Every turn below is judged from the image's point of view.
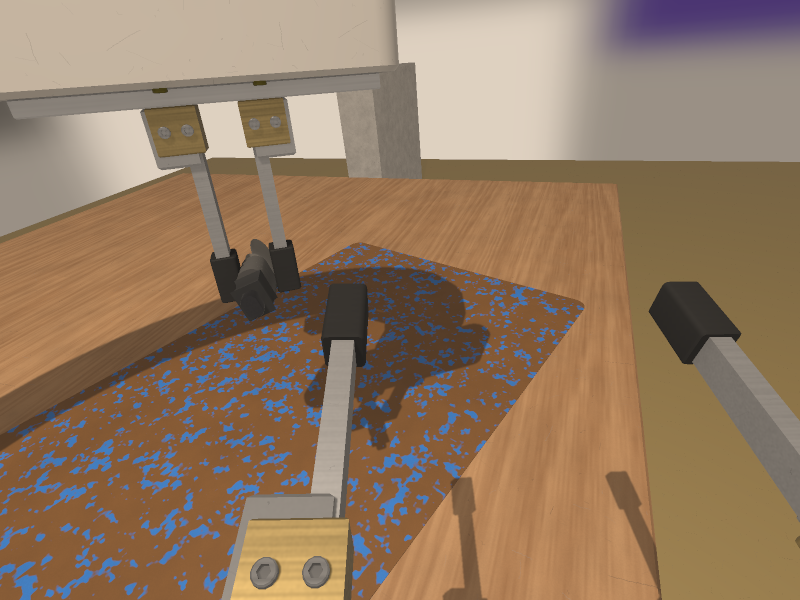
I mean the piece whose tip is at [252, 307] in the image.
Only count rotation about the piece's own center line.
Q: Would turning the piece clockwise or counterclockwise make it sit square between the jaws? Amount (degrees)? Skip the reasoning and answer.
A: 17.5 degrees clockwise
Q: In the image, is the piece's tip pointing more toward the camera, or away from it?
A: toward
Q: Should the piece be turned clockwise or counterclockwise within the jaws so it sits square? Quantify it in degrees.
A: 17.5 degrees clockwise
